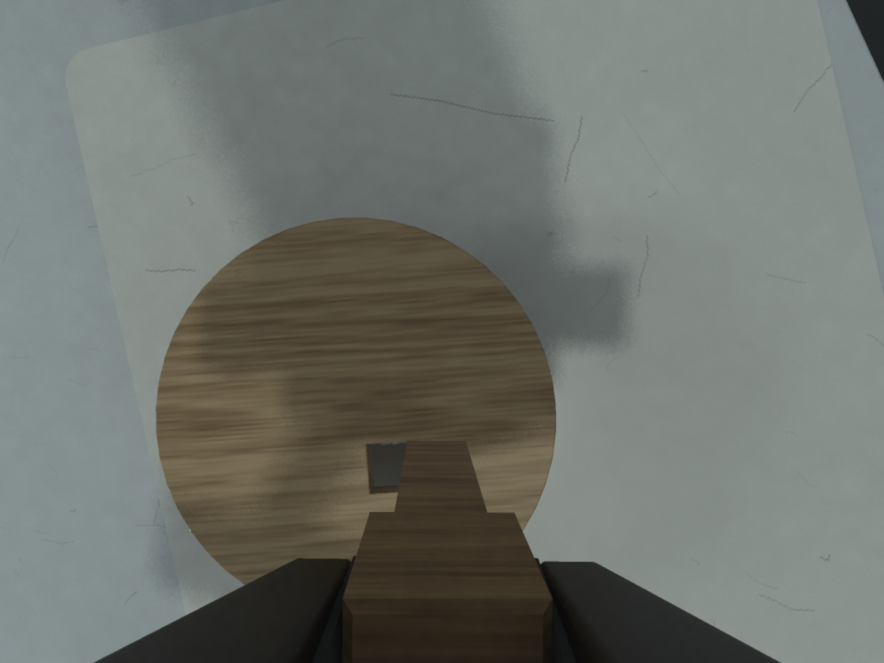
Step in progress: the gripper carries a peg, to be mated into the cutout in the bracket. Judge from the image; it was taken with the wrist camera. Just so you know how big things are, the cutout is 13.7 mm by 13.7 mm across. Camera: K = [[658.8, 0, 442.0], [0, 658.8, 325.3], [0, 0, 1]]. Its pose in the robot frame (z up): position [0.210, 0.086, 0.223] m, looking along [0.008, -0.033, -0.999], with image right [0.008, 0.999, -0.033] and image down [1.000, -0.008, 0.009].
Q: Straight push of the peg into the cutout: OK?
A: Not yet. Tilt the peg's tail end 3° to the left, pivoting on its leading end. Turn it 5° anticlockwise, as seen from its tail end. Move the peg 13 mm to the left and 6 mm toward the bottom of the picture. Then slide it straight in.
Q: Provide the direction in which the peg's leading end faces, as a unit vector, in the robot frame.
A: [0.00, -0.05, -1.00]
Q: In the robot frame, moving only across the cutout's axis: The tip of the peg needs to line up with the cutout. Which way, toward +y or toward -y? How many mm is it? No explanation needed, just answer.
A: 13 mm -y
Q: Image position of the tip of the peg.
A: [436, 470]
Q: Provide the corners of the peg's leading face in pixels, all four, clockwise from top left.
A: [407, 440], [465, 441], [465, 499], [406, 499]
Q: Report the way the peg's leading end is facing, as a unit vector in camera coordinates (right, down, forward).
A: [-0.02, -0.01, 1.00]
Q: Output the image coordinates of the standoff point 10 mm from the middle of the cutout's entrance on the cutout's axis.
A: [388, 476]
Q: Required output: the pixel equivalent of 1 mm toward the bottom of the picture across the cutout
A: 3.6
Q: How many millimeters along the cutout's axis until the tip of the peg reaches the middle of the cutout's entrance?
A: Hard to tell when looking along the axis: about 19 to 38 mm. A side view would help.
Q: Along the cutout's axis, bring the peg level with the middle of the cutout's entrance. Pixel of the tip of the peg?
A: [440, 446]
